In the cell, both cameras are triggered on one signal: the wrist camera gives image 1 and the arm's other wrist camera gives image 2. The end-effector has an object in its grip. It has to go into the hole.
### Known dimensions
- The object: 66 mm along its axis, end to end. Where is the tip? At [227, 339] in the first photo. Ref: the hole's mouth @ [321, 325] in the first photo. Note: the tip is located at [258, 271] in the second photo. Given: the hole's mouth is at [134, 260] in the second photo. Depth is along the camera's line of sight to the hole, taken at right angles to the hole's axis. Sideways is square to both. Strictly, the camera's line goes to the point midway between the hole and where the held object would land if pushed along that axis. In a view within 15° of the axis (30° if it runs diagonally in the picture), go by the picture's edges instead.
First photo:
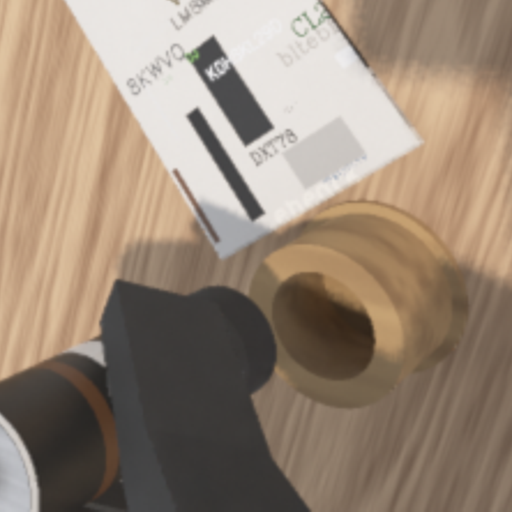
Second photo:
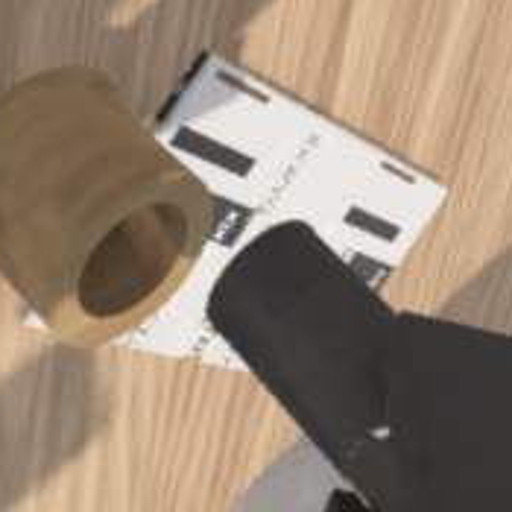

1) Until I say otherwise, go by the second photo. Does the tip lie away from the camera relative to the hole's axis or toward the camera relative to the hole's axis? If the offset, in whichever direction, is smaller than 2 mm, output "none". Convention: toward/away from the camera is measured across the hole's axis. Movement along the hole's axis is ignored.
Away
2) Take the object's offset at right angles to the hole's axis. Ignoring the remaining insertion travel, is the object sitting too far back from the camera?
Yes.
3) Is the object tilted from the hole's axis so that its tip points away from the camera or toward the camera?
Toward
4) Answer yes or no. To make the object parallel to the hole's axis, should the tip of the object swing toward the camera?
No
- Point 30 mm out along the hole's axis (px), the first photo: [233, 390]
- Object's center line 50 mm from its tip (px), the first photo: [51, 436]
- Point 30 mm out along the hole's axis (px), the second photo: [285, 412]
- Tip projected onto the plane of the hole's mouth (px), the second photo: [194, 213]
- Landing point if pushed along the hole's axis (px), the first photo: [264, 314]
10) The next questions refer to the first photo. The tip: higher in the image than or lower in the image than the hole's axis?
Higher
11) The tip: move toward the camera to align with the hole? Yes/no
Yes
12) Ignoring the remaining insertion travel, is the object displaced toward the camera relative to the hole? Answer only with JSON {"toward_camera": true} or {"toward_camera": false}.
{"toward_camera": false}
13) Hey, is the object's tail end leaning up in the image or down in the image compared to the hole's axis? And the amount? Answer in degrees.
Up, 2°
